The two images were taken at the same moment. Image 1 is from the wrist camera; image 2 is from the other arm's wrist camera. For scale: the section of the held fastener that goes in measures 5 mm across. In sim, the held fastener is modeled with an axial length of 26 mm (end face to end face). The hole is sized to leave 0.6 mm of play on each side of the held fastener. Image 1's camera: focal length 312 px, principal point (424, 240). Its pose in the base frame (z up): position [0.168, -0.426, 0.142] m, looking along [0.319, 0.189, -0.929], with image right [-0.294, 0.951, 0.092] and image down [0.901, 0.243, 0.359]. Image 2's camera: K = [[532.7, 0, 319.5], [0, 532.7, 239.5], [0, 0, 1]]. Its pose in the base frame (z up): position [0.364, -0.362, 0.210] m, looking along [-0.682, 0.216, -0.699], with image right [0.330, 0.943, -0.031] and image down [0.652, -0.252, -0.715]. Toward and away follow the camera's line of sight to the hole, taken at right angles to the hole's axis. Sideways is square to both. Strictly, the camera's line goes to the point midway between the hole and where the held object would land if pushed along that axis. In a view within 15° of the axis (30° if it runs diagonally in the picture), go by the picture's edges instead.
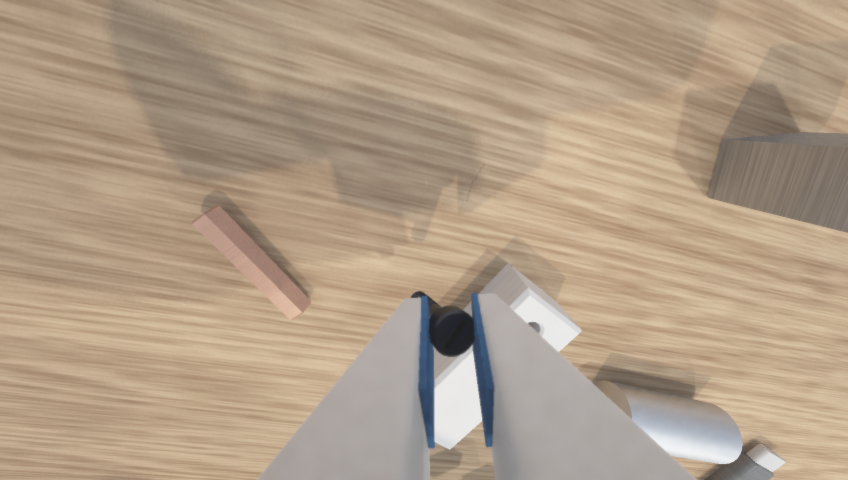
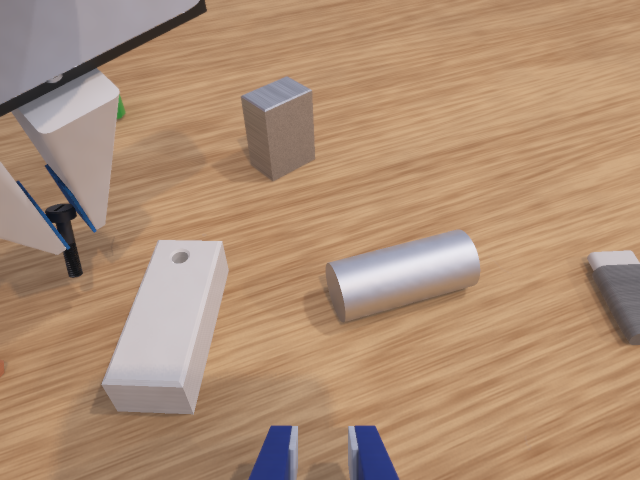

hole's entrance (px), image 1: (531, 331)
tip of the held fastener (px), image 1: (418, 299)
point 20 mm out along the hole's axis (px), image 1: (565, 383)
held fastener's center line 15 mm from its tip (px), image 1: (436, 316)
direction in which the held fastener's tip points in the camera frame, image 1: [-0.29, -0.08, 0.95]
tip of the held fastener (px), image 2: (75, 274)
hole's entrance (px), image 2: (179, 256)
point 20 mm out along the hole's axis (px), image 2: (167, 216)
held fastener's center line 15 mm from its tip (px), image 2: (66, 237)
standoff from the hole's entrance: 1 mm
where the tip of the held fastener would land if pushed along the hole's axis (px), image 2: (76, 276)
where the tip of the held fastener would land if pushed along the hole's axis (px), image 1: (418, 297)
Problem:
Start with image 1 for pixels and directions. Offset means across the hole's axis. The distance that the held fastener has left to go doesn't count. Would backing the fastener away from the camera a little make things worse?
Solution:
No
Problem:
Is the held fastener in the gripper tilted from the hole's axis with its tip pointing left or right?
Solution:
left
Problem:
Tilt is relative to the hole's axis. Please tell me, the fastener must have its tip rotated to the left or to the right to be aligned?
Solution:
To the right.
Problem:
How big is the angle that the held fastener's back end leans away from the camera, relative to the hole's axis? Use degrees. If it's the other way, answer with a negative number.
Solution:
-10
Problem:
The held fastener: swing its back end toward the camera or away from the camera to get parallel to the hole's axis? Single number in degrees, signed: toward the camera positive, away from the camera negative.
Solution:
-10
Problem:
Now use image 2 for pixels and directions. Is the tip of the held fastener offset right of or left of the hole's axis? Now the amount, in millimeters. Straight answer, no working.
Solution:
left, 36 mm
